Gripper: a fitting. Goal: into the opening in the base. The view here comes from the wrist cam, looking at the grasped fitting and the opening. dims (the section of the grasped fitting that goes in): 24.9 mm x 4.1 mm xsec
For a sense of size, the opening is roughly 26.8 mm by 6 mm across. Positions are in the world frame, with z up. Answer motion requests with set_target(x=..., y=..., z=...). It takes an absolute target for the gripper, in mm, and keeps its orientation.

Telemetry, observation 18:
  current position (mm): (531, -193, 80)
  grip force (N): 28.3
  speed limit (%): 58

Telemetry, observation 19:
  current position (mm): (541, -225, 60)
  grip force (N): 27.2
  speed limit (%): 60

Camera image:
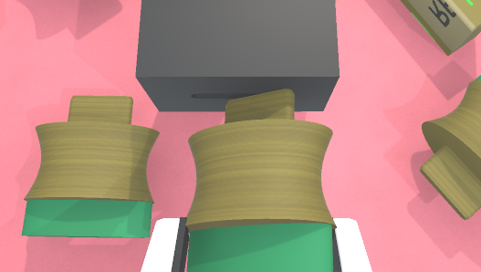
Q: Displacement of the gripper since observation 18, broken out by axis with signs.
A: (10, -32, -20)
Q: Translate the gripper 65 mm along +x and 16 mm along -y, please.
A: set_target(x=606, y=-241, z=60)
